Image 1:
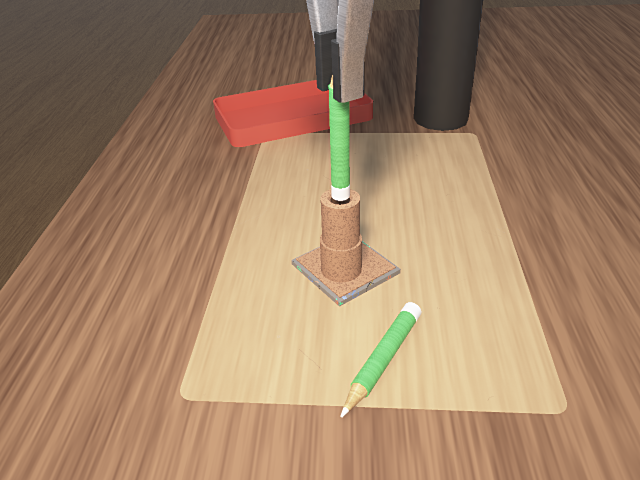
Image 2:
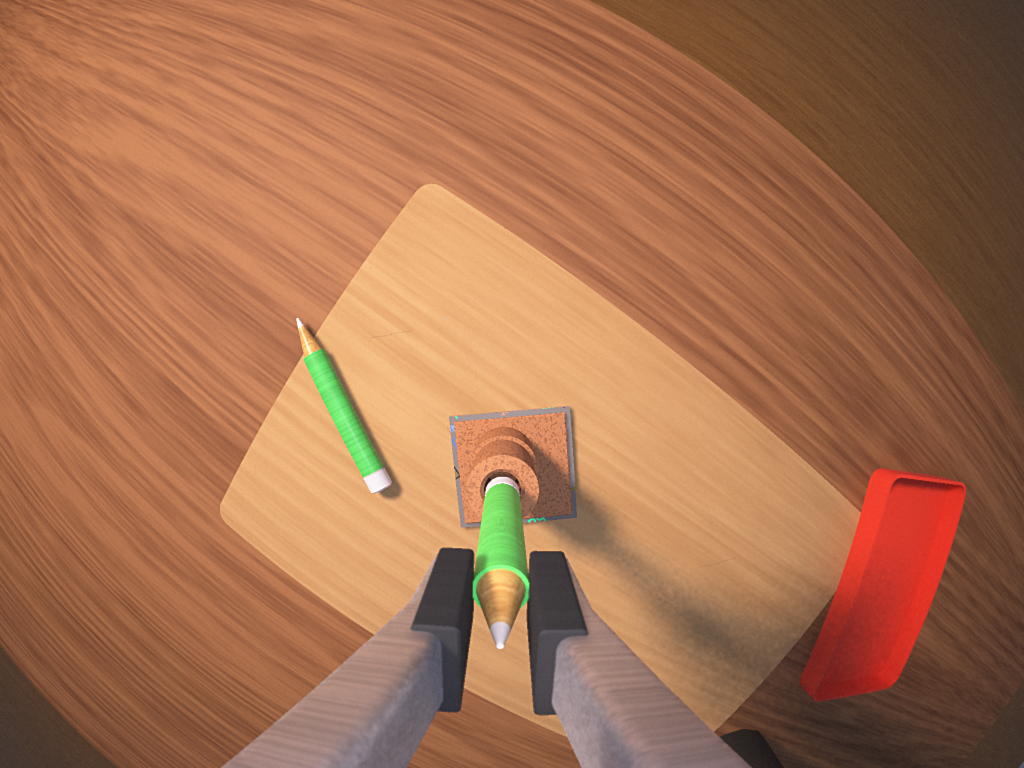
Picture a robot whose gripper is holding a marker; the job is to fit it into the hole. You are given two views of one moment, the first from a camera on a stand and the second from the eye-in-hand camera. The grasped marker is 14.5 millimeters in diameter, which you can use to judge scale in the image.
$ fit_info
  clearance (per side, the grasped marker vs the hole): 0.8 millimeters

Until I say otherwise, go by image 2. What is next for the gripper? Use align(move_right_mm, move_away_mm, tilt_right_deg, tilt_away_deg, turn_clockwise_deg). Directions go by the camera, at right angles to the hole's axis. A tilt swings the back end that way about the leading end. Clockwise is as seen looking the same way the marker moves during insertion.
align(-0.1, -0.5, 0, 0, 0)
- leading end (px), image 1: (340, 196)
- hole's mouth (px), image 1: (340, 198)
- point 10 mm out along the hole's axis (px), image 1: (340, 187)
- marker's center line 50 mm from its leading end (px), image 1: (339, 139)
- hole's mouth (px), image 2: (502, 490)
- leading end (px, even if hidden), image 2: (502, 492)
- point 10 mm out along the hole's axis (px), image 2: (502, 497)
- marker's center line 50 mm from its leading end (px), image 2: (501, 533)
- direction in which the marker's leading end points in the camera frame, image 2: [-0.01, -0.05, 1.00]
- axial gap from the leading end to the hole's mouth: 1.1 mm
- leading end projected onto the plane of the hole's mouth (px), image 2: (502, 491)
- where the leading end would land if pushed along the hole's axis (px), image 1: (340, 197)
